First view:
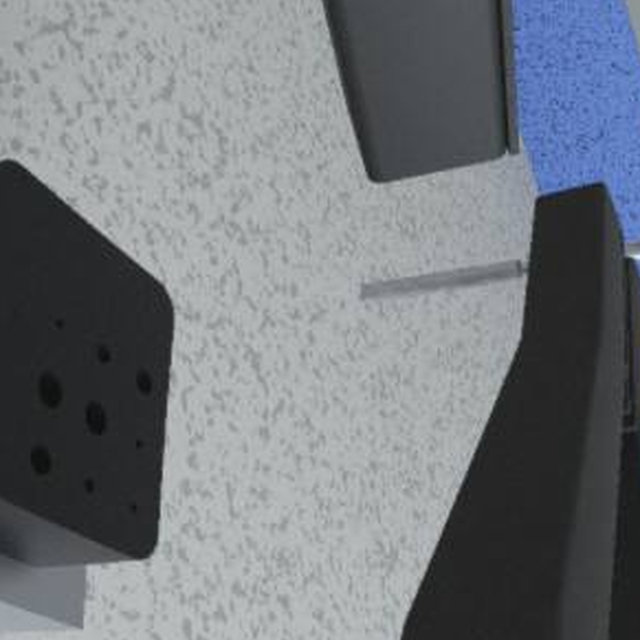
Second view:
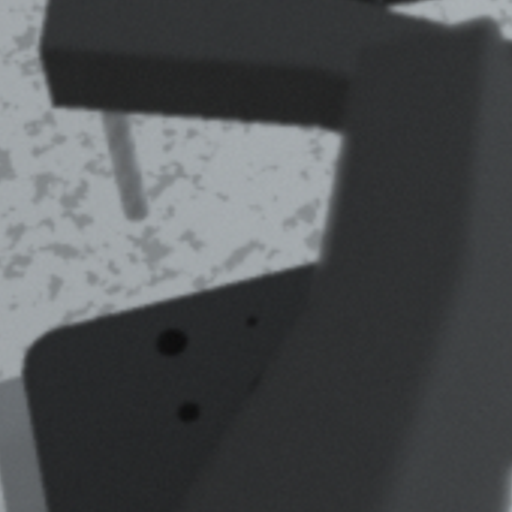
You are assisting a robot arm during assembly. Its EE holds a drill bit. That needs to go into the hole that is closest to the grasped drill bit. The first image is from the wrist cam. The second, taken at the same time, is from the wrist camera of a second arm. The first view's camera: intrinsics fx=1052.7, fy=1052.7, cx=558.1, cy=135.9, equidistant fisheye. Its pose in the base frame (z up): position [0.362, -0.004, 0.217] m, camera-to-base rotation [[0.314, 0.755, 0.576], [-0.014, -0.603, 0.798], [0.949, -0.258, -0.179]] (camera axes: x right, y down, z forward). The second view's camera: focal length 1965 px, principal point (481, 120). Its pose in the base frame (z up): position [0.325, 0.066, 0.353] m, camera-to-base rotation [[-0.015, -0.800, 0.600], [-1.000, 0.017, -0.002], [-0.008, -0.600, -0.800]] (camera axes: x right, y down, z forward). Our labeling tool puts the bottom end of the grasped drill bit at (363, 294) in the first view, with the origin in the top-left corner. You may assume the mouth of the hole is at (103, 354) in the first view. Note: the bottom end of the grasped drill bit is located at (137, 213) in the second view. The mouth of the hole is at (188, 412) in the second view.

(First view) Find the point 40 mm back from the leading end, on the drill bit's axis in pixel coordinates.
(621, 252)
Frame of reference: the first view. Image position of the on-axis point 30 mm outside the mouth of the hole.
(246, 322)
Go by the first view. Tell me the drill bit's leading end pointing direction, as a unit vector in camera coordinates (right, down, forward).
[-0.98, 0.18, 0.10]
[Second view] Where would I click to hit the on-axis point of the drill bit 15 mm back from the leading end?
(117, 129)
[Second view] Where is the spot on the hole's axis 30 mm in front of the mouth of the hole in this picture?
(159, 302)
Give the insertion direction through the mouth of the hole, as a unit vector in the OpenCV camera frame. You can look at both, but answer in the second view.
[0.01, 0.60, 0.80]
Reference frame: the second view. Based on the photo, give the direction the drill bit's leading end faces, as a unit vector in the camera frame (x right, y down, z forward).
[0.02, 0.69, 0.73]
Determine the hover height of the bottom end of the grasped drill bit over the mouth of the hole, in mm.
51.4 mm
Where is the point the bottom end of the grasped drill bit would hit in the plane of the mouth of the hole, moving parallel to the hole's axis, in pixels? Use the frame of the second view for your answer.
(190, 415)
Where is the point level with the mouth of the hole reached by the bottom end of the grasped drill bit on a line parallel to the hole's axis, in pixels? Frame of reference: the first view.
(101, 353)
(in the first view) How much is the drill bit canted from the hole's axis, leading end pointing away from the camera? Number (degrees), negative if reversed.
-5
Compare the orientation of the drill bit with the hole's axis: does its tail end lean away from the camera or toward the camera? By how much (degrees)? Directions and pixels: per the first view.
Away, 5 degrees
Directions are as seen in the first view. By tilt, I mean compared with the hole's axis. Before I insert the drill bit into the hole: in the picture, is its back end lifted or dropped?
Dropped
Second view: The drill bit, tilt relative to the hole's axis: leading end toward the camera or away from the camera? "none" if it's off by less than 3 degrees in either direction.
Toward
